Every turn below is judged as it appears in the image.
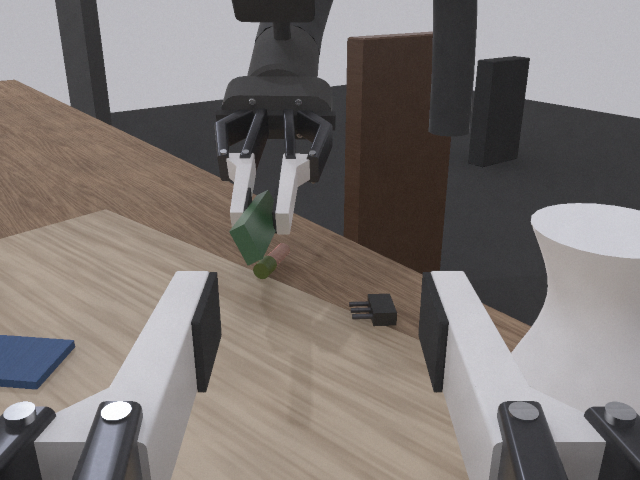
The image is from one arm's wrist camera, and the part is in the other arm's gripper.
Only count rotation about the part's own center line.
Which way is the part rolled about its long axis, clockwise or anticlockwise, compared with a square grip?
Anticlockwise
